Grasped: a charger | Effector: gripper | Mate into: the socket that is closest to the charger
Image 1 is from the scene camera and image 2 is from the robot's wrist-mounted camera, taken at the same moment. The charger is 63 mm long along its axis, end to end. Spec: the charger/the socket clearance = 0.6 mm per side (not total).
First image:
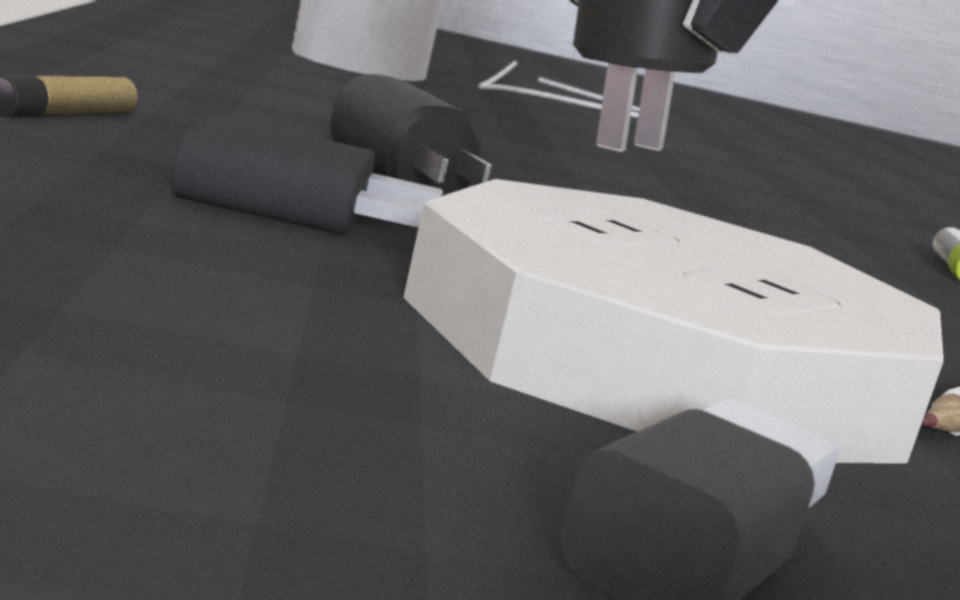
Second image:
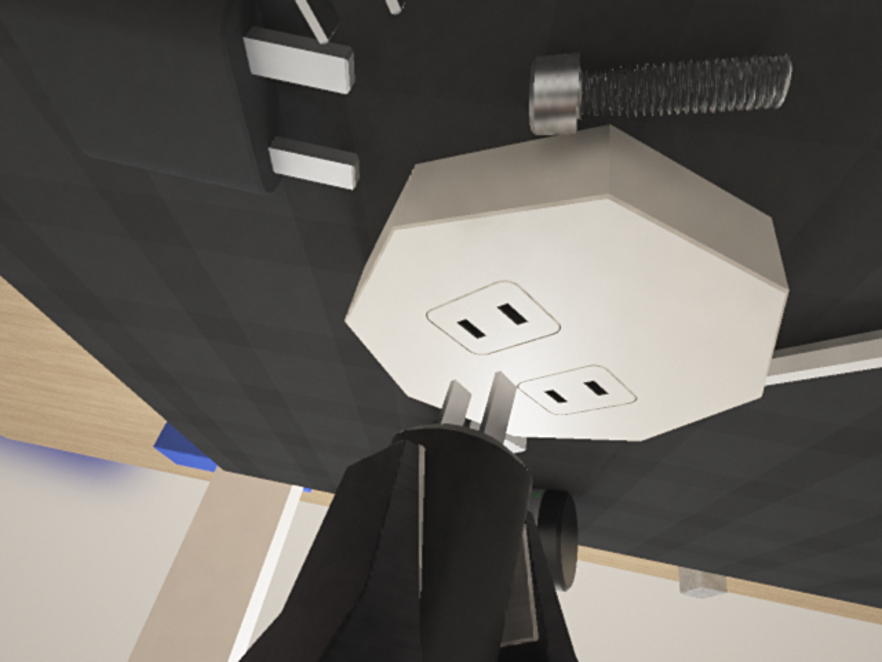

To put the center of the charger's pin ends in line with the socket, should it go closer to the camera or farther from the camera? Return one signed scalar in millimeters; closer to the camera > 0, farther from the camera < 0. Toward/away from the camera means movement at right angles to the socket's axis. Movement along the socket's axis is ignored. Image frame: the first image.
1
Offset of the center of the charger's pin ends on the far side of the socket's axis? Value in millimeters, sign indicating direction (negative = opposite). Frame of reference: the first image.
1
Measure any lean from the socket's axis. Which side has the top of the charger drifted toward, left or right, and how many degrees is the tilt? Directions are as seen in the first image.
Left, 6°
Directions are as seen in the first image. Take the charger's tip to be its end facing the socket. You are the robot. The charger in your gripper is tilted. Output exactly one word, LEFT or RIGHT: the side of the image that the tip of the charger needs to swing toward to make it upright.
LEFT
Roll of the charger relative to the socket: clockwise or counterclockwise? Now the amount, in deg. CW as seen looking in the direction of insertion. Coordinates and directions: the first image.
Clockwise, 2 degrees
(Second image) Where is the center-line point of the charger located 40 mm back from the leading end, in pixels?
(428, 572)
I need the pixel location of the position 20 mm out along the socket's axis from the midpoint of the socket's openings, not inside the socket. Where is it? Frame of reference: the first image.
(631, 132)
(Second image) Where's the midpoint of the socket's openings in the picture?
(491, 322)
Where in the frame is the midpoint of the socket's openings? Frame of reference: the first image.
(606, 226)
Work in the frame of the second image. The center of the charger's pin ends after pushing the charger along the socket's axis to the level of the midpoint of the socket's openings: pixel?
(494, 321)
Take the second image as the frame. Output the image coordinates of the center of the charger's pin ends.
(483, 382)
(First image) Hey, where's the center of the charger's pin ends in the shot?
(629, 148)
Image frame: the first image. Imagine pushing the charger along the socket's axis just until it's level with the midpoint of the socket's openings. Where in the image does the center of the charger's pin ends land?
(608, 226)
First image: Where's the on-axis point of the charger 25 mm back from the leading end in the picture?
(648, 24)
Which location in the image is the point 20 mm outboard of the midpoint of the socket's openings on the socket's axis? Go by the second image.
(478, 395)
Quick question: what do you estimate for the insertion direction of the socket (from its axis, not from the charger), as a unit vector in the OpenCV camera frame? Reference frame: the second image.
[0.20, -0.82, 0.54]
